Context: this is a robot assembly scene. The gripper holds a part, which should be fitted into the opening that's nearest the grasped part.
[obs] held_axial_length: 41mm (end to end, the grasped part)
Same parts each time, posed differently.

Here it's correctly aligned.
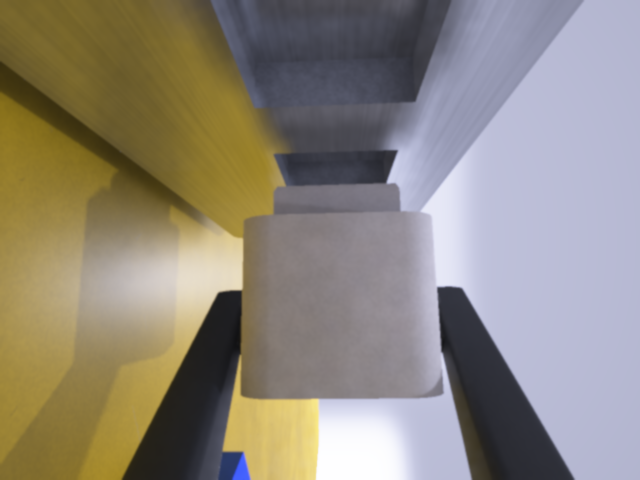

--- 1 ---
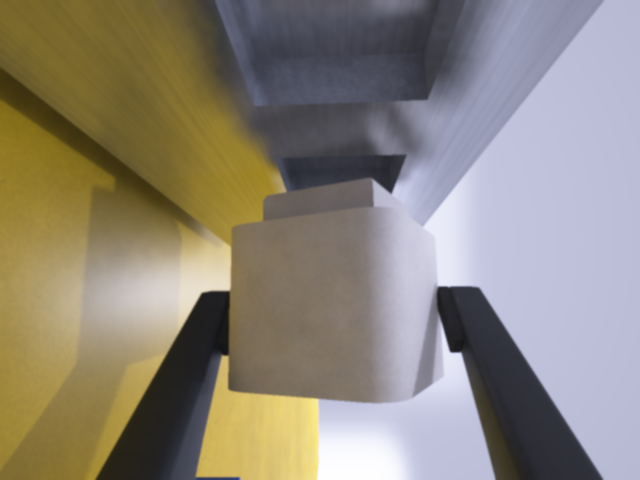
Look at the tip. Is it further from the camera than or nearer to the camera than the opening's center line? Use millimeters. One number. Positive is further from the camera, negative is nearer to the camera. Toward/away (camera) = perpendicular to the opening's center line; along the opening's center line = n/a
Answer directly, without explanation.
5
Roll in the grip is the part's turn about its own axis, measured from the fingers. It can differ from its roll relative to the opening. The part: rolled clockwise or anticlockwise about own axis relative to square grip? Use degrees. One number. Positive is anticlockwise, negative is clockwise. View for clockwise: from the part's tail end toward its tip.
25
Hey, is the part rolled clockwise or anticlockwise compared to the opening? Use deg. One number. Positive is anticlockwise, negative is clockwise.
25
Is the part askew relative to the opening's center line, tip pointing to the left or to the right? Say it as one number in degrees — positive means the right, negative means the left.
0
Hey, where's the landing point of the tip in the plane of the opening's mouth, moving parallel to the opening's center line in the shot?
[339, 186]
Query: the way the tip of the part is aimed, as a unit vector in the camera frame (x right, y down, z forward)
[-0.02, -0.98, 0.18]
